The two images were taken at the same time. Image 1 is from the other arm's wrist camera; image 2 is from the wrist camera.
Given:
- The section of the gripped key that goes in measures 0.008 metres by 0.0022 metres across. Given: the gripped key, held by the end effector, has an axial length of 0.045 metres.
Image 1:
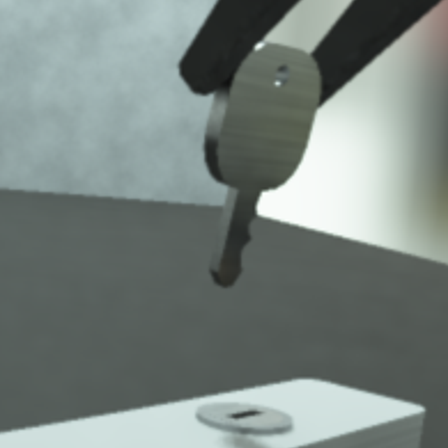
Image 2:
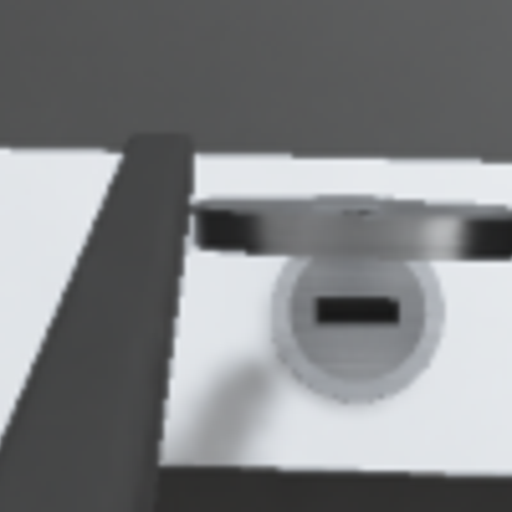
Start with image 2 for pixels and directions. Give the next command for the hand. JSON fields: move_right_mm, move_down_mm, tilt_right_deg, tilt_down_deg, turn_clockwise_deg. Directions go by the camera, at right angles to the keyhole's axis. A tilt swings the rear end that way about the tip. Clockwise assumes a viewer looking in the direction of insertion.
{"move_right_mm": -0.1, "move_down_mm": 8.1, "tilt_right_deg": 0, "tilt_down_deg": -9, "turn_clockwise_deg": 0}
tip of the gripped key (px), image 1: [223, 285]
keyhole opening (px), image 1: [244, 414]
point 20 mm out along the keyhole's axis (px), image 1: [257, 307]
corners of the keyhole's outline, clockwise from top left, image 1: [224, 416], [253, 410], [265, 413], [236, 419]
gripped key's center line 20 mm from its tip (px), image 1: [248, 180]
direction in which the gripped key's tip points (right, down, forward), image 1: [-0.23, 0.95, 0.22]
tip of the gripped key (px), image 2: [358, 206]
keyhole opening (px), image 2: [357, 311]
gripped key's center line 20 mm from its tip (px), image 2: [359, 218]
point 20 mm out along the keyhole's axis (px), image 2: [358, 296]
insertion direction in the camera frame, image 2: [0.02, 0.28, 0.96]
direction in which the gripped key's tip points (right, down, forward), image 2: [0.02, 0.12, 0.99]
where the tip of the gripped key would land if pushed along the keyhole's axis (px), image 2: [358, 231]
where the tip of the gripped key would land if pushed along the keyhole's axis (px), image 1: [210, 404]
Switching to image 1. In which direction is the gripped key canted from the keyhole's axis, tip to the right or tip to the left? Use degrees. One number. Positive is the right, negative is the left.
-7.5
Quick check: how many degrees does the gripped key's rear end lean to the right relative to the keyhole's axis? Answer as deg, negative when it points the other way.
7.5
